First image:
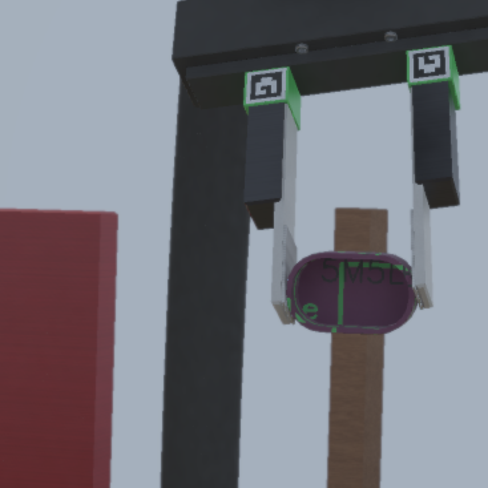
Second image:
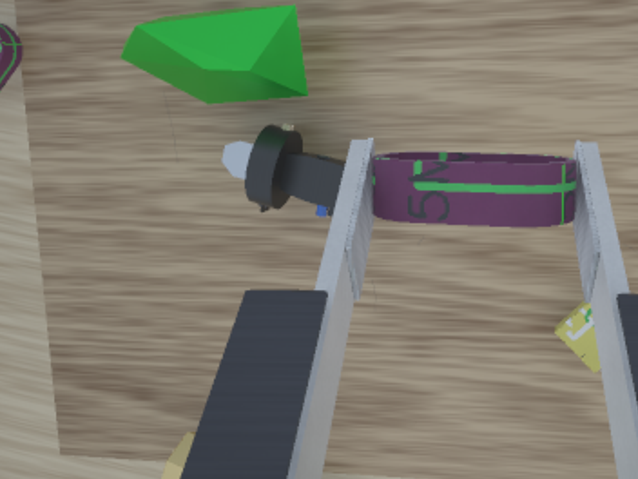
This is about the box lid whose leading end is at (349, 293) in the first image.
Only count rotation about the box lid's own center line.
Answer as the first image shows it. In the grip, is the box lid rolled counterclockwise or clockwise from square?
Clockwise
